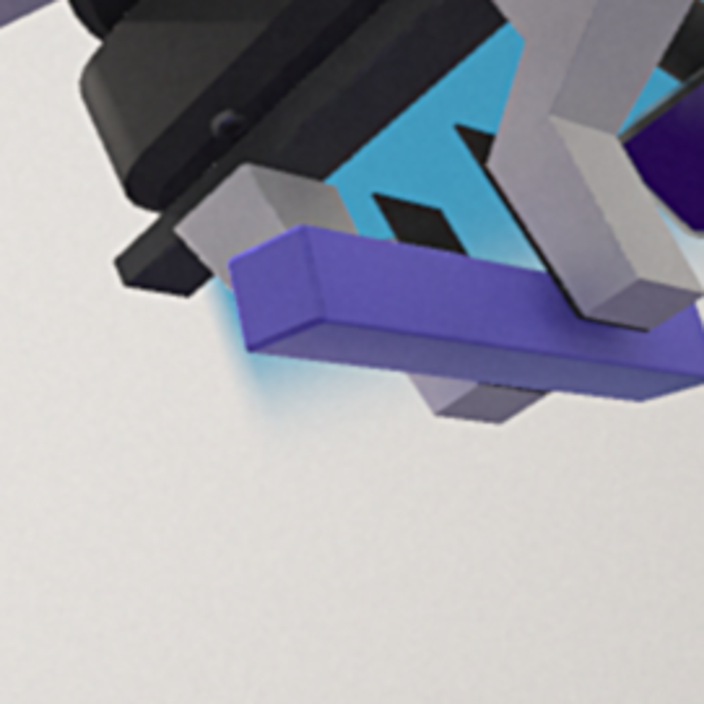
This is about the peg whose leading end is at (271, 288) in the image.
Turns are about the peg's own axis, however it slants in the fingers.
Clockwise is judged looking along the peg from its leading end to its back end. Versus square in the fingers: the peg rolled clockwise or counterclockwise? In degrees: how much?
clockwise, 15 deg
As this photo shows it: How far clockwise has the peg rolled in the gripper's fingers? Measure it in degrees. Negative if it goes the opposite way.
15
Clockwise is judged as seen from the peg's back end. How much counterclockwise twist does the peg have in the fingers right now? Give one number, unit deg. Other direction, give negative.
15
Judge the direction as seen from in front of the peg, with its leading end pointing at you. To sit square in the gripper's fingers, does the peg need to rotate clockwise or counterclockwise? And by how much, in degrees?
counterclockwise, 15 deg
